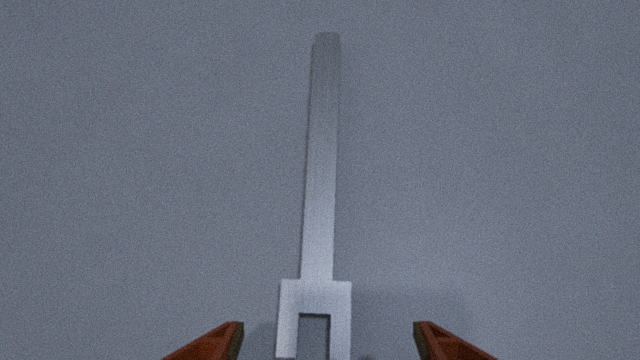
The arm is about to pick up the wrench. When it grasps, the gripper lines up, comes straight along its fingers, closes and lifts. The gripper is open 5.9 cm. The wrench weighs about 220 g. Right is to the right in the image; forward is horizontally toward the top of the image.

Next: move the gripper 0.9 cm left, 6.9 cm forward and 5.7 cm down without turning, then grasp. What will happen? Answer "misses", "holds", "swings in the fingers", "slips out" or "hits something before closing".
holds

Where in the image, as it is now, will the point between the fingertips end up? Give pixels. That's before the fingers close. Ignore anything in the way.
(310, 198)

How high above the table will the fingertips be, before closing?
0.5 cm

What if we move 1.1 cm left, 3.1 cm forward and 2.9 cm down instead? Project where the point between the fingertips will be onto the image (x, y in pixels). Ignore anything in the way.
(302, 258)

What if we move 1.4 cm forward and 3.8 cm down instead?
(329, 300)
